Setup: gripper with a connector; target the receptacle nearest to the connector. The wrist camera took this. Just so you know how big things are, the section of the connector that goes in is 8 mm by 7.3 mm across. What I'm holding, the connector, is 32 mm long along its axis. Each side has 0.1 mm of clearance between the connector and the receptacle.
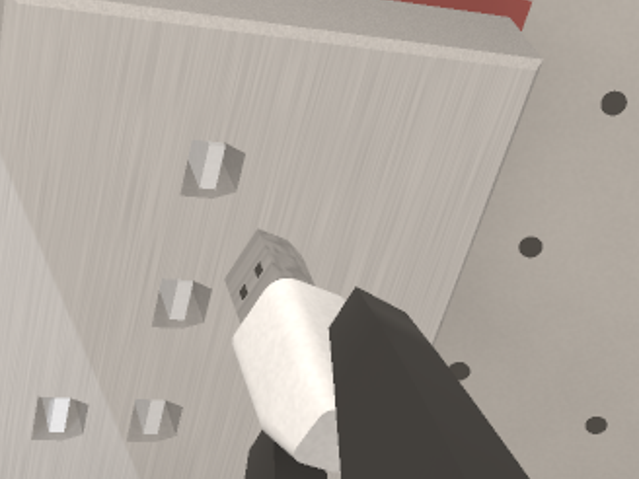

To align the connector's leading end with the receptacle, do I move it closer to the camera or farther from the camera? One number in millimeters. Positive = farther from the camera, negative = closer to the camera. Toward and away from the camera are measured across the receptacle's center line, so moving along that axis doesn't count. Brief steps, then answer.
Tip at (265, 262), receptacle at (213, 170)
Gap along the axis ≈ 19.4 mm
Pushed straight in, it lands at (229, 178)
Its miss has a component of 13.3 px farther from the camera
Scale that way ≈ 6.52 px/mm
Offset = 13.3 / 6.52 = 2.0 mm
Final answer: -2.0

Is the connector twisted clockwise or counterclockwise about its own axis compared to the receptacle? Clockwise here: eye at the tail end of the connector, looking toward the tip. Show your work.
Across its tip, its midline runs from (248, 286) to (282, 236)
Matched to the receptacle, that would run from (257, 288) to (272, 234)
So it's rolled about 18° clockwise
Final answer: Clockwise

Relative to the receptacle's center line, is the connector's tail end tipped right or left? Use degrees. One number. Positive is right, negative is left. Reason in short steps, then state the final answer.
Tip at (265, 262)
30 mm back along its center line: (330, 426)
If it were straight, that would be at (333, 419)
The difference has a component of 4.7 px left
At about 9.25 px/mm, that's 4.7 / 9.25 = 0.5 mm
Its tail end leans asin(0.5 / 30) = 1° that way, so its tip points right
Final answer: -1

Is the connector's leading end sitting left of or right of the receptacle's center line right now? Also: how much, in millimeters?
1.4 mm right

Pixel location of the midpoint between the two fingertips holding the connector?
(324, 376)

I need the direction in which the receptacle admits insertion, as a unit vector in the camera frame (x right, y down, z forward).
[-0.27, -0.69, 0.68]

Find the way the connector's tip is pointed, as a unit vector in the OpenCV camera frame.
[-0.26, -0.71, 0.66]

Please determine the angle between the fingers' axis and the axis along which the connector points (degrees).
18
